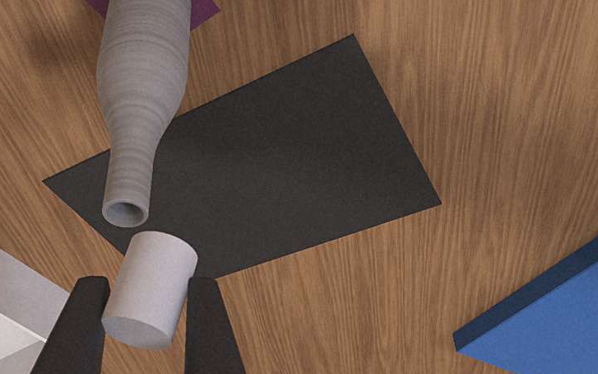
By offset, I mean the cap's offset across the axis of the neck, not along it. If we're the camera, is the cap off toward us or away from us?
away from us
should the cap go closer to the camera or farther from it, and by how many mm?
closer to the camera, 7.1 mm
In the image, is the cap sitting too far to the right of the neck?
Yes
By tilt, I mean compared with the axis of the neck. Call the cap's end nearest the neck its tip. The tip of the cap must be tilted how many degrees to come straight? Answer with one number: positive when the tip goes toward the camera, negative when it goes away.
-7°
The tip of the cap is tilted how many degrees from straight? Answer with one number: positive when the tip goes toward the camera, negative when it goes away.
+7°
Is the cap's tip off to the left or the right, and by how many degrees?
The right, 13°
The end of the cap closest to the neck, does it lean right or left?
It leans right.
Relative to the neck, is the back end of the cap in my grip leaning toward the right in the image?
No
